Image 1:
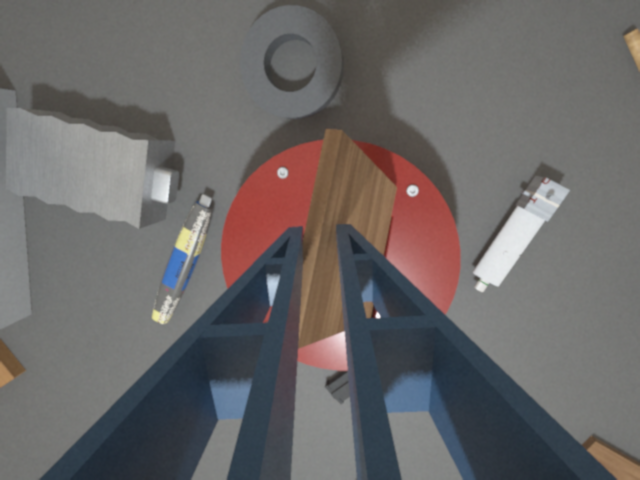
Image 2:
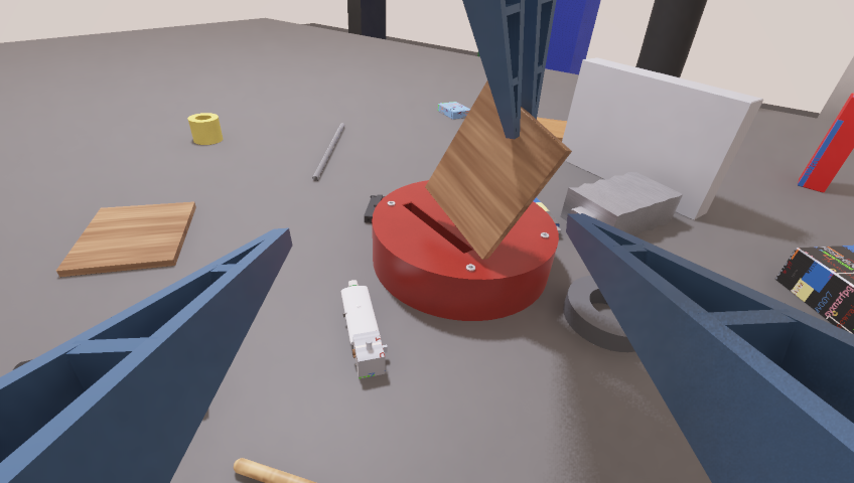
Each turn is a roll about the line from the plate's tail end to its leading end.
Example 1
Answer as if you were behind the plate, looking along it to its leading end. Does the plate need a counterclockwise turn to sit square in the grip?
yes
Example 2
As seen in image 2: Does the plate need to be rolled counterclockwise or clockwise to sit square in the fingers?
counterclockwise
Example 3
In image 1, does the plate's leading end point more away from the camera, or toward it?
away
